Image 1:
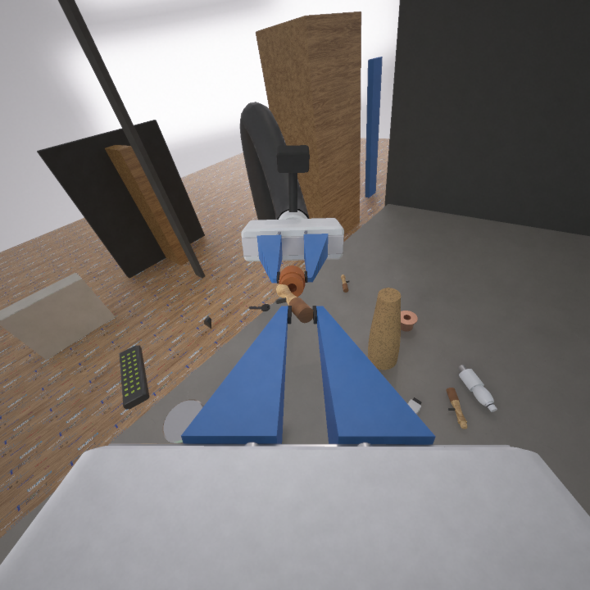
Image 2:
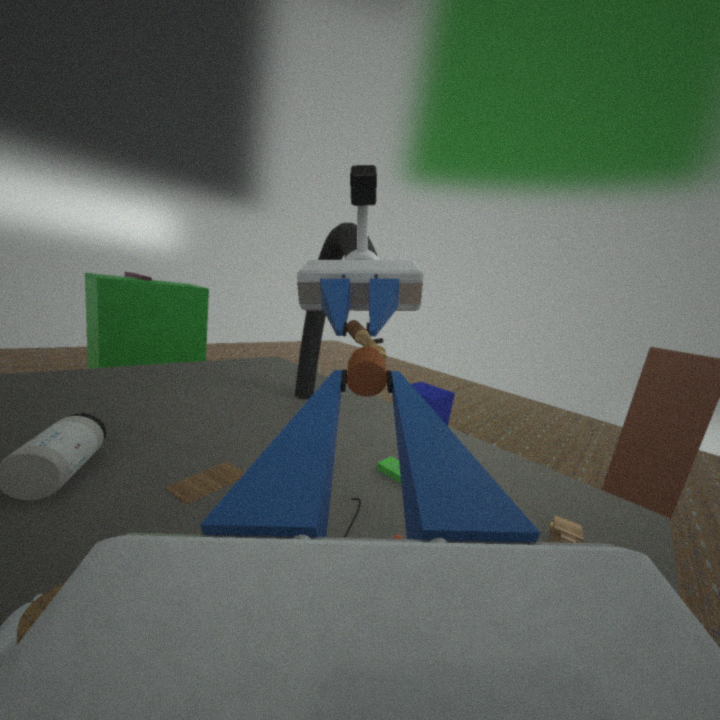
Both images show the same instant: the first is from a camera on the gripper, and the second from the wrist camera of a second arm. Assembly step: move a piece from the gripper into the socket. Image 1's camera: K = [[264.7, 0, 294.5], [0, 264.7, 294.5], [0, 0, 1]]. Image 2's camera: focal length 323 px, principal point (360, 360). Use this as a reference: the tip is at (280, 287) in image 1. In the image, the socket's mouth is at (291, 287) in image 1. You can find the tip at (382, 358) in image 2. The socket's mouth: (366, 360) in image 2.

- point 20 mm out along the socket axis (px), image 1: (291, 298)
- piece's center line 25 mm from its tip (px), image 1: (290, 299)
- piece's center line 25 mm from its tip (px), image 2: (367, 342)
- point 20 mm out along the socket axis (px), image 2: (366, 347)
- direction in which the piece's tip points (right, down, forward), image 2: [0.37, 0.46, -0.81]
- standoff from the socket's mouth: 1.4 mm
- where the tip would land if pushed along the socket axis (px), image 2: (382, 359)
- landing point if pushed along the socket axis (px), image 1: (280, 287)

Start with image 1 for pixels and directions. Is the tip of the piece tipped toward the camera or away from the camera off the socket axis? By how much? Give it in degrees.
away, 5 degrees

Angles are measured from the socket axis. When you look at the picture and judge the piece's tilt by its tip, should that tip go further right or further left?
The tip should go further right.

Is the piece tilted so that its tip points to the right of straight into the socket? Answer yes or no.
no
